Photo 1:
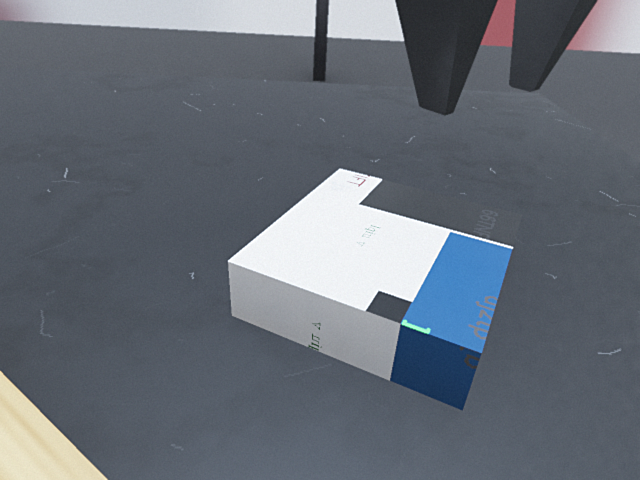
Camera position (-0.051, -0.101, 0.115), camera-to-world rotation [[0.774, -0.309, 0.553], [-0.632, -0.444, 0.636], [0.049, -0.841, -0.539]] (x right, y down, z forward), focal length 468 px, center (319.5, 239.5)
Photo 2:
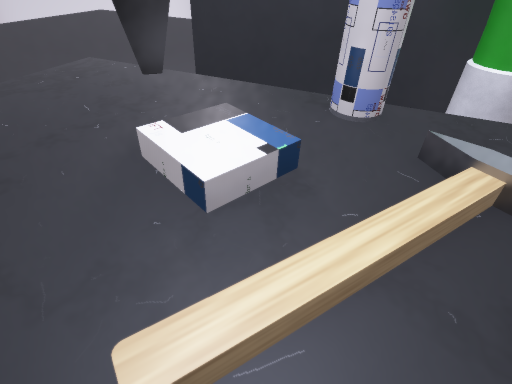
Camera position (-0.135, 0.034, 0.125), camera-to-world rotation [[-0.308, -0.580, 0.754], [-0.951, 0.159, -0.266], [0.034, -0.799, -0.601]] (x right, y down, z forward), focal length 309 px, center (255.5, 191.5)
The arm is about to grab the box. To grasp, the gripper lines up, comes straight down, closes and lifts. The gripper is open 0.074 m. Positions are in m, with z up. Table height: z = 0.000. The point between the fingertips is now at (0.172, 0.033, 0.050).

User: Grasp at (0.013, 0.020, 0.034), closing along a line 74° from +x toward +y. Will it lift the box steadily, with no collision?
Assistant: No

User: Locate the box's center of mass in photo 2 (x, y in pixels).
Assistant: (218, 148)
